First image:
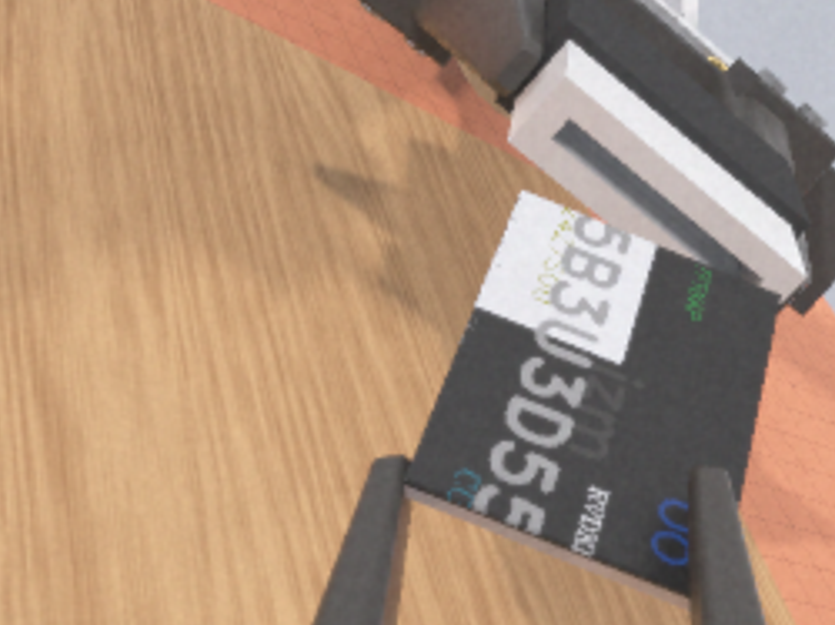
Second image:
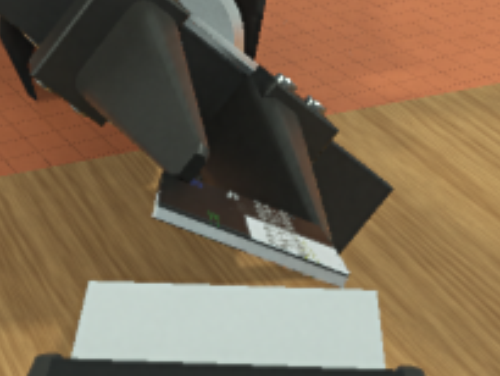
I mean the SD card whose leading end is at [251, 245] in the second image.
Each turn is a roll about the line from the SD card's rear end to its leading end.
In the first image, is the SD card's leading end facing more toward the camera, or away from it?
away
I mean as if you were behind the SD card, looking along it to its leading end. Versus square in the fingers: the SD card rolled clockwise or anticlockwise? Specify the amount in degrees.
17 deg clockwise
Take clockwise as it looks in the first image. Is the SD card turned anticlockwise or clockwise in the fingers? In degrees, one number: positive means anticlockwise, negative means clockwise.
-17
